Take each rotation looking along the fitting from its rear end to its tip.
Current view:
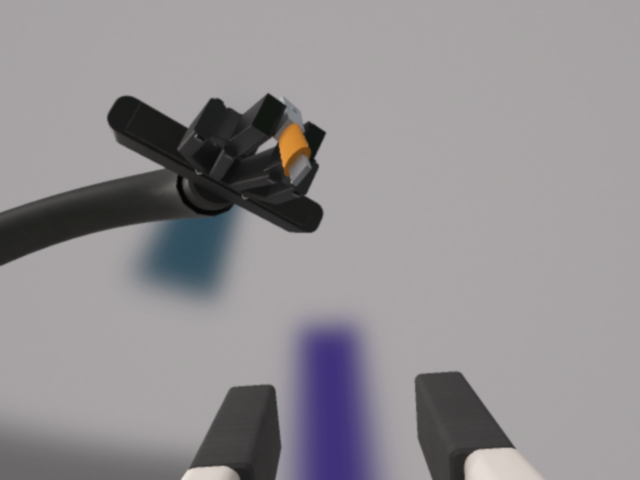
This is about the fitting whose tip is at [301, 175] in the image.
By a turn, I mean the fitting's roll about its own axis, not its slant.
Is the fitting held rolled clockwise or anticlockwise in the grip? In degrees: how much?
Anticlockwise, 7 degrees
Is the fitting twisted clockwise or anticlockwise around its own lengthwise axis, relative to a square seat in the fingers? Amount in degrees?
Anticlockwise, 7 degrees
